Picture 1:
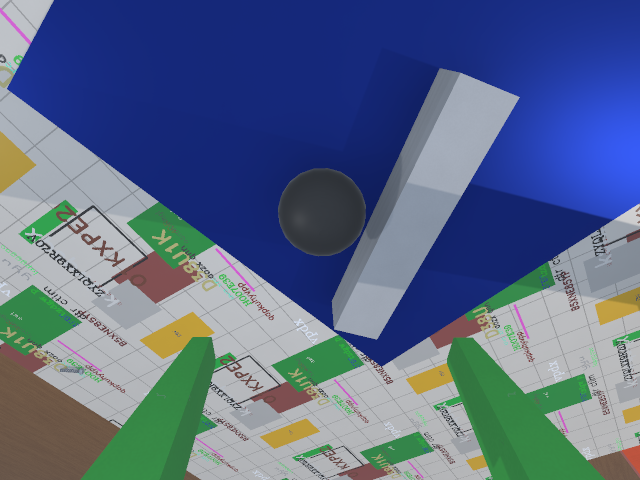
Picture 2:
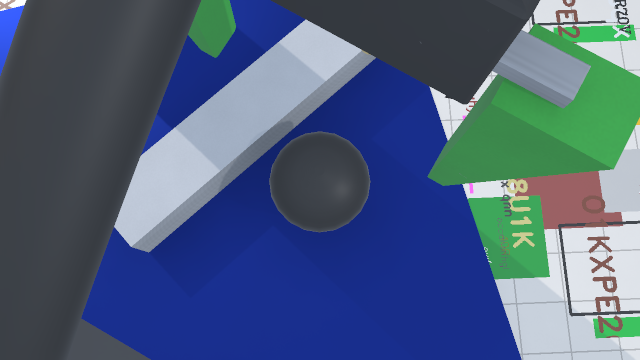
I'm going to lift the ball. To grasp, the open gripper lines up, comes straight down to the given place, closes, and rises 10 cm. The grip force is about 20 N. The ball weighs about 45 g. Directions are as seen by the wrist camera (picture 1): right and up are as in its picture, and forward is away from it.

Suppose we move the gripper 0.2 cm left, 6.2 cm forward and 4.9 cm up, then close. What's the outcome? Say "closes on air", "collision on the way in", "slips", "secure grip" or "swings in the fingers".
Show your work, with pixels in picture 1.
Open fingertips: (244, 224) and (404, 227)
Their height above the table: 4.4 cm
Way in: clear.
The fingers overlap it by 0.8 cm from their tips.
They meet a corner or a slope.
That's too steep for friction to hold.
Answer: slips
